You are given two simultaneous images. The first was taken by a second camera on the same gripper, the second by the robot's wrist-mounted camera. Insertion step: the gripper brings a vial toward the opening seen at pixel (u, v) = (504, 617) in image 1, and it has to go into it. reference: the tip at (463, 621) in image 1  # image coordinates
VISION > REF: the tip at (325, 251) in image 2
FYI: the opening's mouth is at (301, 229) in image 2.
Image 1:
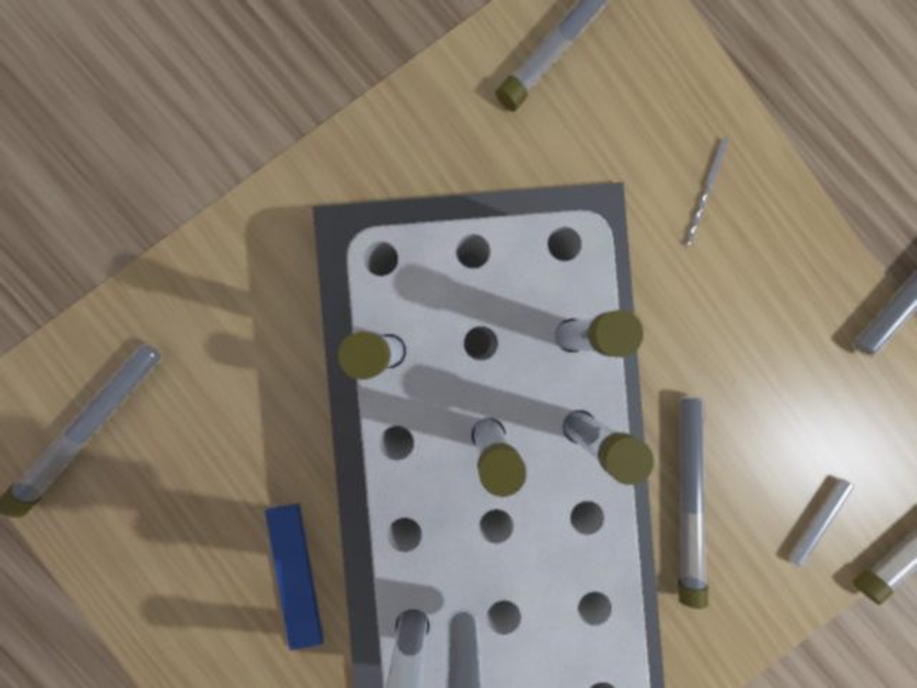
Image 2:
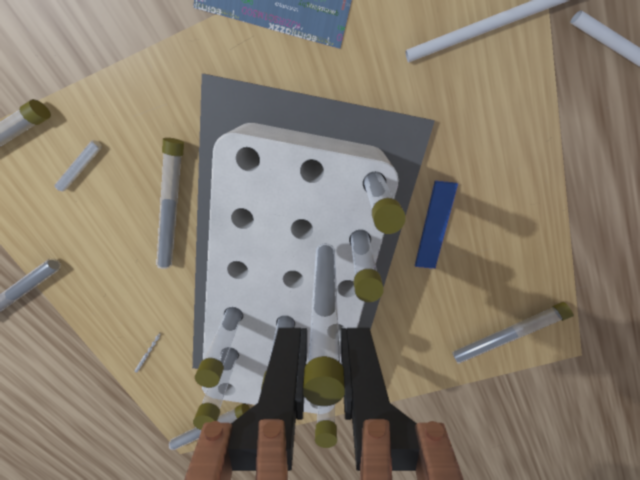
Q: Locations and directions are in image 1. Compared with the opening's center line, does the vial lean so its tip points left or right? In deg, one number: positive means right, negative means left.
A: 1

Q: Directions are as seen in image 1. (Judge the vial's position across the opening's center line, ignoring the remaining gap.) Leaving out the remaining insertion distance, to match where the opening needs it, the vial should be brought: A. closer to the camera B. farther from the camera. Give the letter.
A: B

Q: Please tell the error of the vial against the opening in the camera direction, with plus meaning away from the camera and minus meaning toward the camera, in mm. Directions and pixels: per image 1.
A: -6.2 mm
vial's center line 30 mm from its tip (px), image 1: (464, 681)
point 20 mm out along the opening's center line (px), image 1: (510, 651)
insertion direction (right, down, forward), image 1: [-0.02, -0.01, 1.00]
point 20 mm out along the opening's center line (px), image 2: (298, 244)
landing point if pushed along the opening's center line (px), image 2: (325, 242)
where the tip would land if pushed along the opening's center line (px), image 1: (462, 605)

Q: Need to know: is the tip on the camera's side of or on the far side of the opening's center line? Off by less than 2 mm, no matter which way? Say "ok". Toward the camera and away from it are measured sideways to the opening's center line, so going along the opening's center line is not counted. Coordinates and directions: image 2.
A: far side

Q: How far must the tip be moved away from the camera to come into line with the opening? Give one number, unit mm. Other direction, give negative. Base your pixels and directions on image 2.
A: -6.8

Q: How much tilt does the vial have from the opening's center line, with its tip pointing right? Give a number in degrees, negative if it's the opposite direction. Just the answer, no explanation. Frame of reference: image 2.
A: -1
